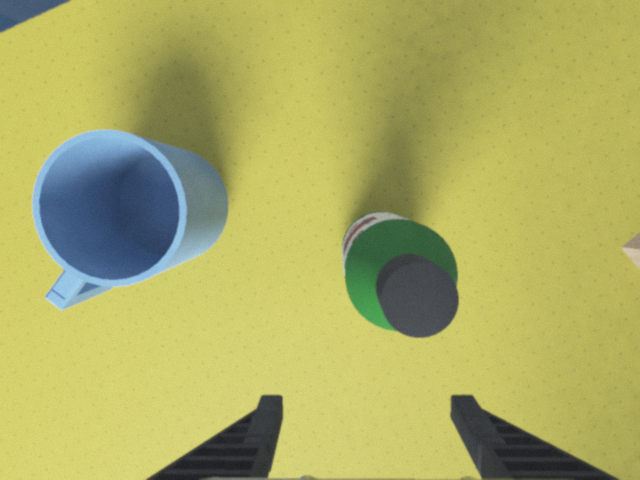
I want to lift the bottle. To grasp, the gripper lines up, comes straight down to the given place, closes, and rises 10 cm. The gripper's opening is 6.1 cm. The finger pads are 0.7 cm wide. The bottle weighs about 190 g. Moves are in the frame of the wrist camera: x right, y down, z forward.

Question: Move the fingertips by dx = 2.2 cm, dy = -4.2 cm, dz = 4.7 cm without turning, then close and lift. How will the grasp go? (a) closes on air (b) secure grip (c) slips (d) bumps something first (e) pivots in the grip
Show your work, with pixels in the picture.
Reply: Open fingertips: [337, 282] and [466, 280]
Their height above the table: 10.2 cm
Way in: clear.
The fingers overlap it by 5.0 cm from their tips.
Width at the pads: 5.1 cm
Once gripped, the pads press on it head-on.
Weight: about 190 g
Center of mass: [390, 262], 0.3 cm horizontally from the middle of where it's gripped
The pads can hold that.
Answer: b

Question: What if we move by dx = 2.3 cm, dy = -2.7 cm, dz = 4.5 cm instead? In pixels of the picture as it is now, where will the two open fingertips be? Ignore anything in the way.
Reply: [340, 314] and [471, 313]

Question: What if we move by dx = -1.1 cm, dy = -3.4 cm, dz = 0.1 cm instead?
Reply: [252, 315] and [418, 314]

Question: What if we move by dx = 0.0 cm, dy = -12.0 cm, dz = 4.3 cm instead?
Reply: [291, 116] and [422, 112]

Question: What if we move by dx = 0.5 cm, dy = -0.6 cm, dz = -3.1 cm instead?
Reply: [291, 427] and [498, 427]
